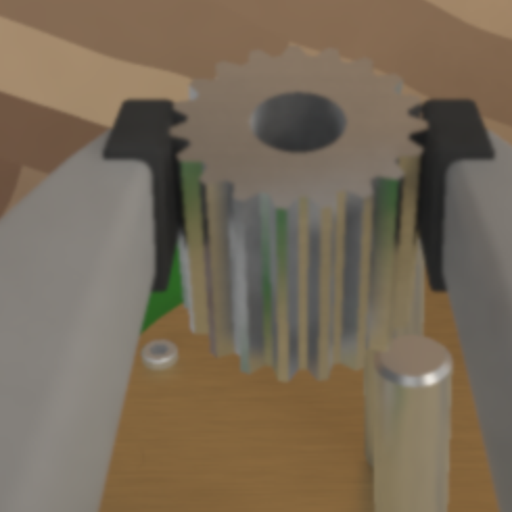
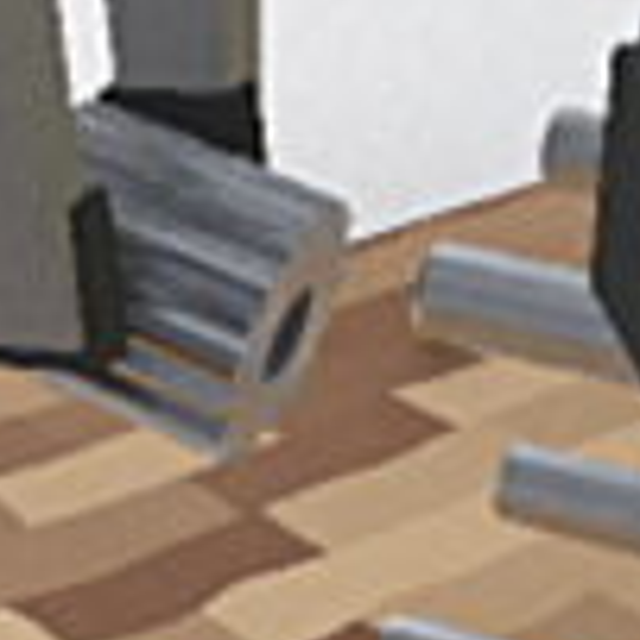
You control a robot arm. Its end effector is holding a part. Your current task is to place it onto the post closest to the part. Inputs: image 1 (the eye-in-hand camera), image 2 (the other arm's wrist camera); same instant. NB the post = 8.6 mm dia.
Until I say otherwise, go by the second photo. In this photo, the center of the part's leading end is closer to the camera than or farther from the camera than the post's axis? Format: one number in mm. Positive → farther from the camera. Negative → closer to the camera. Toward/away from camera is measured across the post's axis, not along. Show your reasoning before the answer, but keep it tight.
The second photo: leading end at (288, 334), post at (425, 287)
The first photo: leading end at (298, 293), post at (412, 355)
Let g be the gap along the axis, d the offset away from the second photo's camera, and s the offset downward in the second photo
s ≈ 6.7 mm
In the second photo it looks 10.1 mm out along the axis: 0.97 g - 0.24 d = 10.1
In the first photo it looks -12.3 mm across the axis (right is positive): 0.86 d - 0.51 s = -12.3
Solving: g = 7.9 mm, d = -10.3 mm
Final answer: -10.3

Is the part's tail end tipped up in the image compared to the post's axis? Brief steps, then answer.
Leading end at (288, 334)
10 mm back along its center line: (183, 288)
If it were straight, that would be at (178, 307)
The difference has a component of 19.2 px up in the image
At about 11.62 px/mm, that's 19.2 / 11.62 = 1.7 mm
Its tail end leans asin(1.7 / 10) = 10° that way, so its leading end points down in the image
Final answer: yes

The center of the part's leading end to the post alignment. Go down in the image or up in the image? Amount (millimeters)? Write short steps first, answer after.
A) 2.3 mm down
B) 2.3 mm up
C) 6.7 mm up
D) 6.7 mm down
Leading end at (288, 334), post at (425, 287)
Gap along the axis ≈ 7.8 mm
Pushed straight on, it lands at (377, 356)
Its miss has a component of 78.4 px down in the image
Scale that way ≈ 11.74 px/mm
Offset = 78.4 / 11.74 = 6.7 mm
Final answer: C

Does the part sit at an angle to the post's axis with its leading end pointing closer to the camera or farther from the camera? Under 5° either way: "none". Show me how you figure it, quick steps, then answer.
Leading end at (288, 334)
10 mm back along its center line: (183, 288)
If it were straight, that would be at (178, 307)
The difference has a component of 1.6 px closer to the camera
At about 3.87 px/mm, that's 1.6 / 3.87 = 0.4 mm
Its tail end leans asin(0.4 / 10) = 2° that way, so its leading end points farther from the camera
Final answer: none
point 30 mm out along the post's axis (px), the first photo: (415, 116)
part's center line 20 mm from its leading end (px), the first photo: (298, 152)
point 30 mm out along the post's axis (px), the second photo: (109, 213)
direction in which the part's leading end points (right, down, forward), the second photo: [0.85, 0.38, -0.36]
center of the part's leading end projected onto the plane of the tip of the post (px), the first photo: (301, 350)
